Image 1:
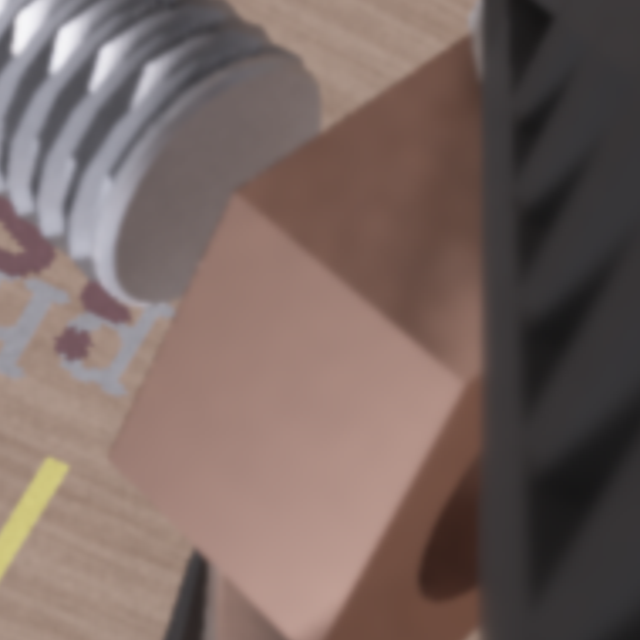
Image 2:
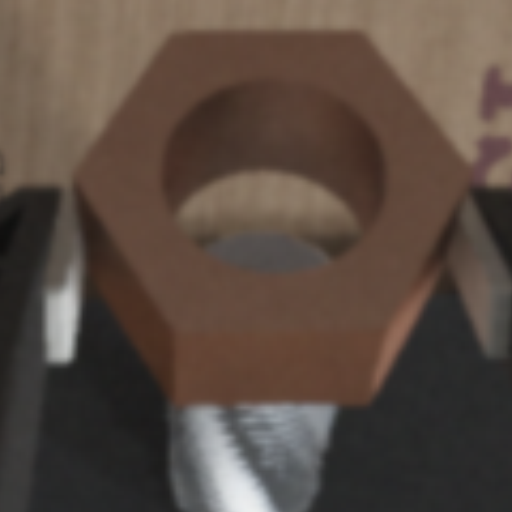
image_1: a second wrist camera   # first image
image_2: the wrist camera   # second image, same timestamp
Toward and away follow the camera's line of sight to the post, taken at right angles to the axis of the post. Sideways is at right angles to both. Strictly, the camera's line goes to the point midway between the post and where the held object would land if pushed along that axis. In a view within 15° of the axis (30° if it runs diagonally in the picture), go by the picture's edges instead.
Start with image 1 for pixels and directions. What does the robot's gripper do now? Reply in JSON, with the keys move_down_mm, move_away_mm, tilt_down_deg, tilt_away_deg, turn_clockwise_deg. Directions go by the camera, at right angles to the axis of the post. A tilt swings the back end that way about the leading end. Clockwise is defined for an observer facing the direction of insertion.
{"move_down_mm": 0.0, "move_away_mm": 0.0, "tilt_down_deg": 0, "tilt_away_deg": 0, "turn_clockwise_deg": 0}
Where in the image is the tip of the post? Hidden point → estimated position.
[221, 190]
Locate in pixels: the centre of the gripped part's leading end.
[336, 287]
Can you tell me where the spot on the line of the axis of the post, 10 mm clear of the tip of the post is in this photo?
[329, 281]
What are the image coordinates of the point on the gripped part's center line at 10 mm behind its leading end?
[454, 386]
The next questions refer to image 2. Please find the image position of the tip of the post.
[261, 306]
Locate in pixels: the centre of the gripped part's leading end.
[265, 260]
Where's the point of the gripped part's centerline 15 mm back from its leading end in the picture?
[273, 183]
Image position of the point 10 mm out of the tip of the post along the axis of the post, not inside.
[265, 262]
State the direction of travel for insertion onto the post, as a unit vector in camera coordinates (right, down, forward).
[0.00, 0.55, 0.83]
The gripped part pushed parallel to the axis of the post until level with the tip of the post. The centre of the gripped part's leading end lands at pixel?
[261, 307]
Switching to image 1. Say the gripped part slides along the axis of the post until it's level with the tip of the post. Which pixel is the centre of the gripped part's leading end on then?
[220, 190]
